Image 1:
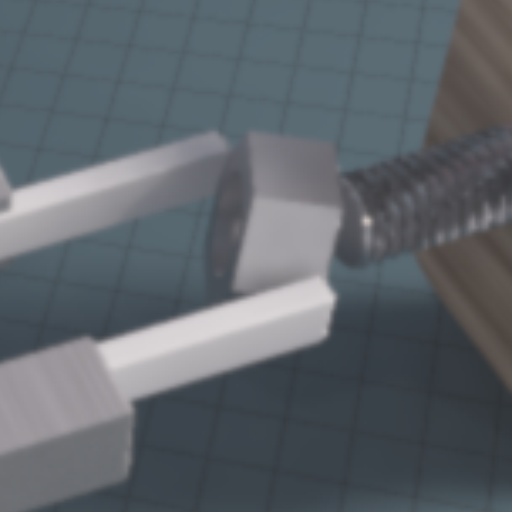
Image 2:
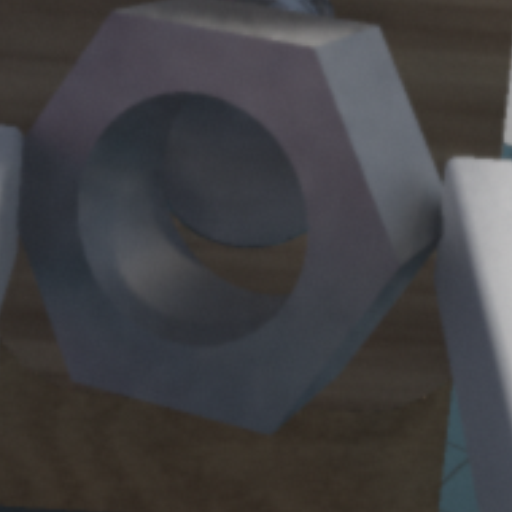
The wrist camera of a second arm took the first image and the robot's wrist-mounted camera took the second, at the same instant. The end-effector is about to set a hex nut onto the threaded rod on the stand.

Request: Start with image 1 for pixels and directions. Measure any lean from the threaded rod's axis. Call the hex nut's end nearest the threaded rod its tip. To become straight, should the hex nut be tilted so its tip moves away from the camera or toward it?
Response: It should be tilted so its tip moves away from the camera.
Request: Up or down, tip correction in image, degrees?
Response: Up 25°
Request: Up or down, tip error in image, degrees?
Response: Down 25°
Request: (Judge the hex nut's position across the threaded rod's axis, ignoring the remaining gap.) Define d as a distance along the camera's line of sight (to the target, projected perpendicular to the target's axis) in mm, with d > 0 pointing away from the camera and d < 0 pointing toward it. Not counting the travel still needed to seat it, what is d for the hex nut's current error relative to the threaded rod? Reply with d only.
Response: -2
